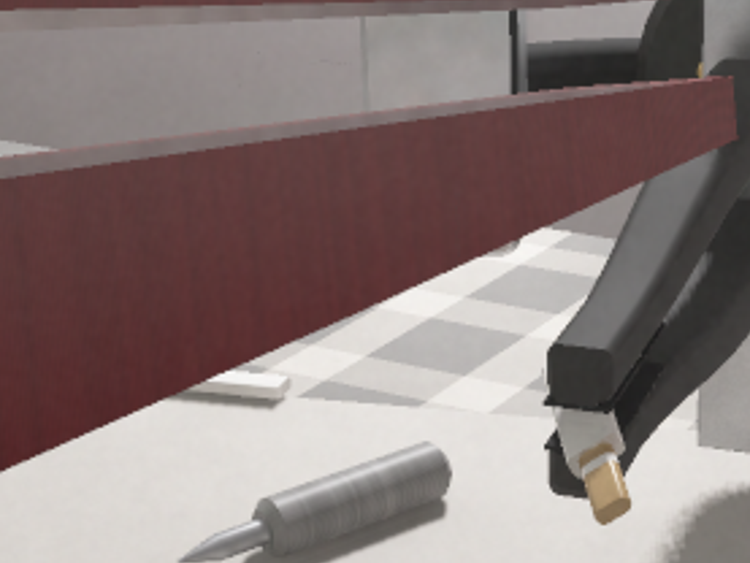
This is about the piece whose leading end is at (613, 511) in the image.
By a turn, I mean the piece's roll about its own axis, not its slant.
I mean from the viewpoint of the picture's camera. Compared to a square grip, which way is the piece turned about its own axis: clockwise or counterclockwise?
Counterclockwise
